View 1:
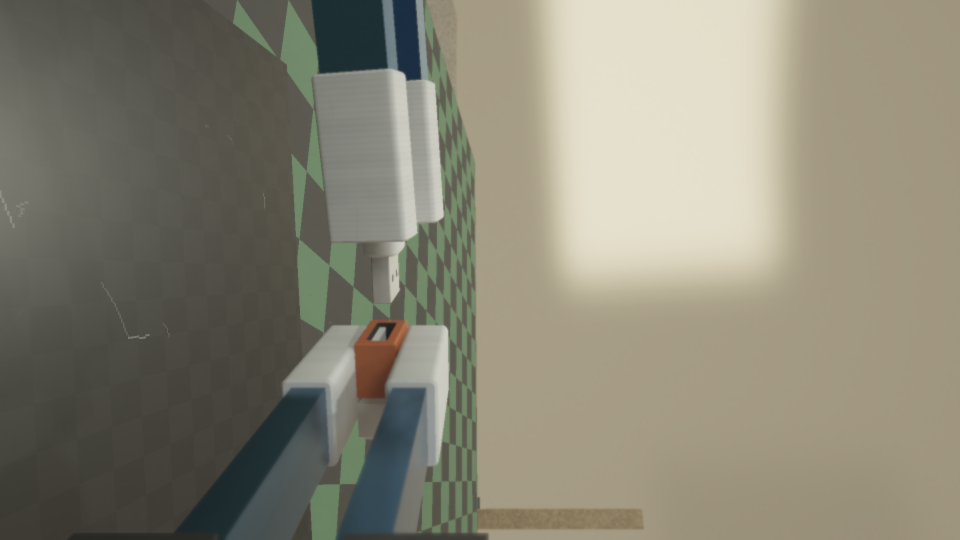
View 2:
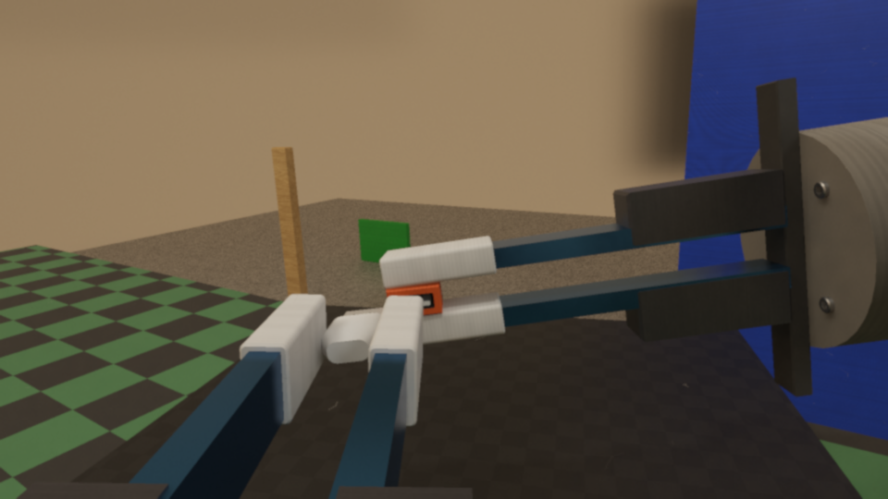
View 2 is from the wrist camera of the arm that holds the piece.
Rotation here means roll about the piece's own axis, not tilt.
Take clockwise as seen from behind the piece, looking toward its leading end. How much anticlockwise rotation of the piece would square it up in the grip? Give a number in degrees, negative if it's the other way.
-7.8
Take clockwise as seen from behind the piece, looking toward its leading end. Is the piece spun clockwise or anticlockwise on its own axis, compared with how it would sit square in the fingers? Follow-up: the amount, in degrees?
7.8 degrees anticlockwise
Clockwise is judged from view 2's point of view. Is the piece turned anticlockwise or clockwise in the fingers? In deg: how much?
7.8 degrees anticlockwise
